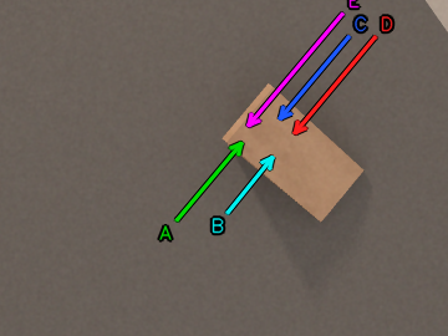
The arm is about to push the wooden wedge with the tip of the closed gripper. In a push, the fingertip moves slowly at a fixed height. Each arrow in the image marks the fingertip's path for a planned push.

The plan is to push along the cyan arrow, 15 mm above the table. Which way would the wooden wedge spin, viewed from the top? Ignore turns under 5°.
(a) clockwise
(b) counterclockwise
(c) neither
c
